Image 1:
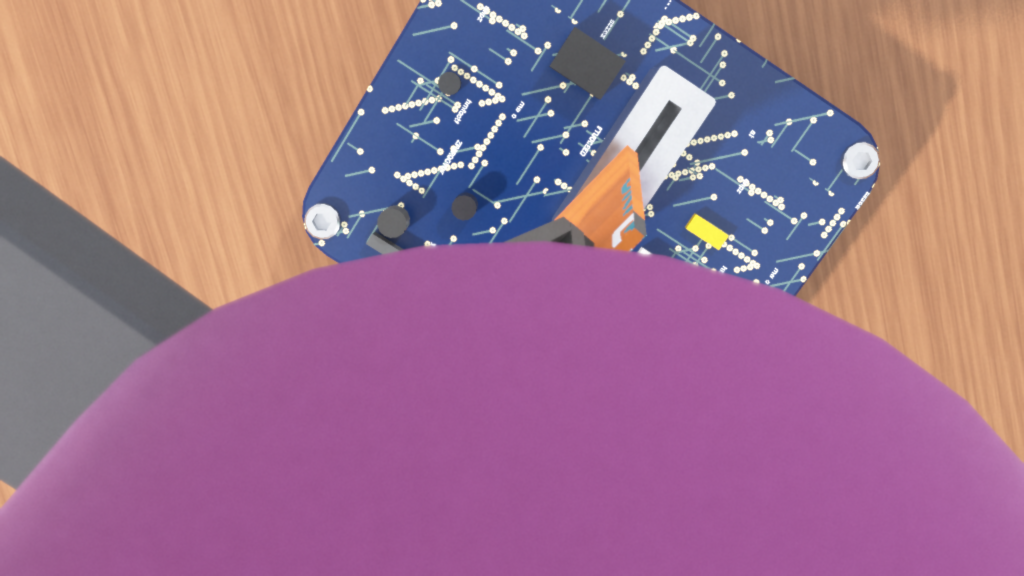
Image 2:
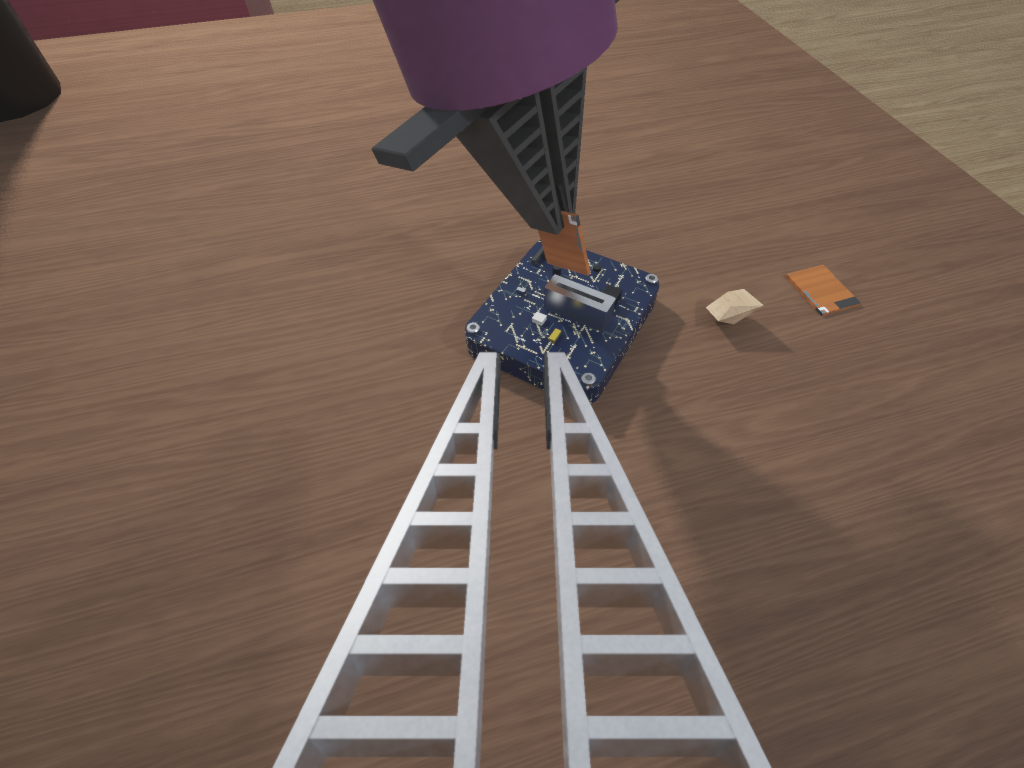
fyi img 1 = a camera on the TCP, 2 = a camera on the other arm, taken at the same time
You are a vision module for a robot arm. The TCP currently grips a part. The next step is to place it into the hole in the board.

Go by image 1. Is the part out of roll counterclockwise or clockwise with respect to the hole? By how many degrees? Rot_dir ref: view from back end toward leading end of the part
Clockwise, 9°

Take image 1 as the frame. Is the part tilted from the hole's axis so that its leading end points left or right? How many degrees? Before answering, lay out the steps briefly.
Leading end at (579, 202)
10 mm back along its center line: (578, 227)
If it were straight, that would be at (582, 210)
The difference has a component of 4.2 px left
At about 6.74 px/mm, that's 4.2 / 6.74 = 0.6 mm
Its back end leans asin(0.6 / 10) = 3° that way, so its leading end points right
Final answer: Right, 3°

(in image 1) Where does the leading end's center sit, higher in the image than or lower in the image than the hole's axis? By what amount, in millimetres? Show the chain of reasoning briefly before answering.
Leading end at (579, 202), hole at (633, 167)
Gap along the axis ≈ 7.2 mm
Pushed straight in, it lands at (577, 197)
Its miss has a component of 30.1 px down in the image
Scale that way ≈ 6.06 px/mm
Offset = 30.1 / 6.06 = 5.0 mm
Final answer: Lower, 5.0 mm

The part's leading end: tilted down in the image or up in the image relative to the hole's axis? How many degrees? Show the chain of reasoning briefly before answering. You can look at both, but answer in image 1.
Leading end at (579, 202)
10 mm back along its center line: (578, 227)
If it were straight, that would be at (582, 210)
The difference has a component of 17.0 px down in the image
At about 6.68 px/mm, that's 17.0 / 6.68 = 2.5 mm
Its back end leans asin(2.5 / 10) = 14° that way, so its leading end points up in the image
Final answer: Up, 14°

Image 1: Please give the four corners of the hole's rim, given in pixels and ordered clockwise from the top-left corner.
(669, 99), (682, 108), (598, 233), (585, 225)

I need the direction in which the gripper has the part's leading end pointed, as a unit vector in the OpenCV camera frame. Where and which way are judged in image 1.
[0.08, -0.44, 0.89]

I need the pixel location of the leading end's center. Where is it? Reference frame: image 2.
(568, 268)

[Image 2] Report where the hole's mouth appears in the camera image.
(579, 292)

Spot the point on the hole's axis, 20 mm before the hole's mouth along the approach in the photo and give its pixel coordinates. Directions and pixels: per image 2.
(583, 259)

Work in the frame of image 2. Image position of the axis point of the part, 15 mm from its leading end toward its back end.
(562, 242)

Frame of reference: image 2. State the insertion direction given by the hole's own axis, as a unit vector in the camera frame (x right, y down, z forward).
[0.00, 0.59, 0.81]

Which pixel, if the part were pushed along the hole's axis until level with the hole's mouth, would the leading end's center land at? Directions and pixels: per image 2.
(567, 279)

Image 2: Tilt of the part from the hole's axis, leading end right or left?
Right

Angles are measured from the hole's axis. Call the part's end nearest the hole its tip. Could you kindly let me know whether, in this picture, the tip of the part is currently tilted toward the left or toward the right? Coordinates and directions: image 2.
The tip is tilted toward the right.
